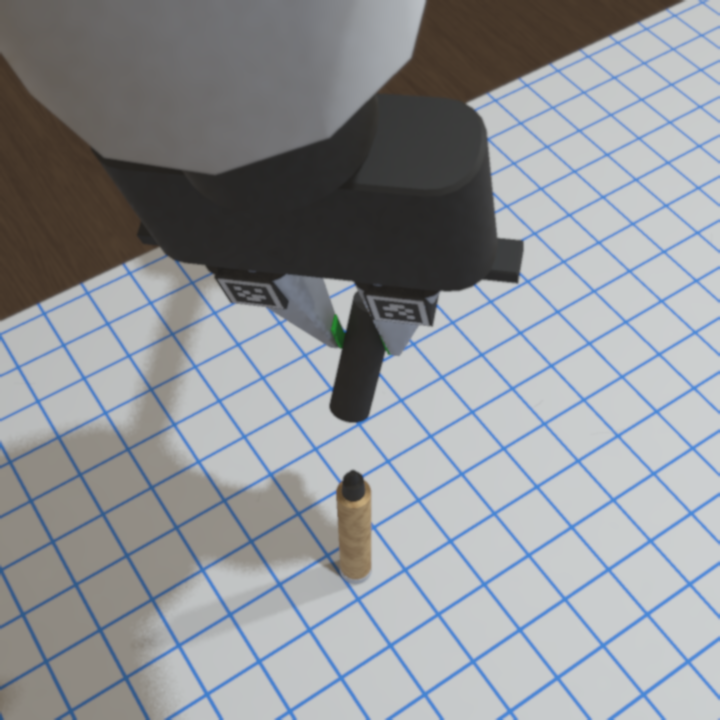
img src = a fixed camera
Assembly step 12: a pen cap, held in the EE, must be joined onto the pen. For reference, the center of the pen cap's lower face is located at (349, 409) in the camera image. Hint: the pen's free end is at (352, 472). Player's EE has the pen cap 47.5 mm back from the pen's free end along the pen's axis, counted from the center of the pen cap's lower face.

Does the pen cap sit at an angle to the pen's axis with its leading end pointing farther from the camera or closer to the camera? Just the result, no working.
Closer
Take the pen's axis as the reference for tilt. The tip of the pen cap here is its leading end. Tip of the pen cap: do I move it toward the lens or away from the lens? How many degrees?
Away from the lens, 15°
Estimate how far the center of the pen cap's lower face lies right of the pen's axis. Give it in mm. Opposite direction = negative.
-1
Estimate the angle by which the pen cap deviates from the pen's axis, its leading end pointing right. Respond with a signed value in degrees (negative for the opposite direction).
-12
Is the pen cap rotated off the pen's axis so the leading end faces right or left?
Left
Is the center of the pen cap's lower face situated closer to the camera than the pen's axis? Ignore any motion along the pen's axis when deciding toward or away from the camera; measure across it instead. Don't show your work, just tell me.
Yes
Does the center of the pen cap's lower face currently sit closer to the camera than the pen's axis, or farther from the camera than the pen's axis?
Closer
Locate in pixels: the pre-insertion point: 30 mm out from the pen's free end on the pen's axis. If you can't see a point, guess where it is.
(351, 430)
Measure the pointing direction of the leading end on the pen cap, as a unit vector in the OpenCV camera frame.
[-0.18, 0.77, 0.61]
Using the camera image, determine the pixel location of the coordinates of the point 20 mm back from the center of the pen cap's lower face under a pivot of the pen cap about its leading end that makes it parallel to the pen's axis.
(348, 376)
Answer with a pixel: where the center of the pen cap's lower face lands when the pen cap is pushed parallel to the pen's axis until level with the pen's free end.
(351, 477)
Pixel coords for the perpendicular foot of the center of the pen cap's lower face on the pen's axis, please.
(350, 404)
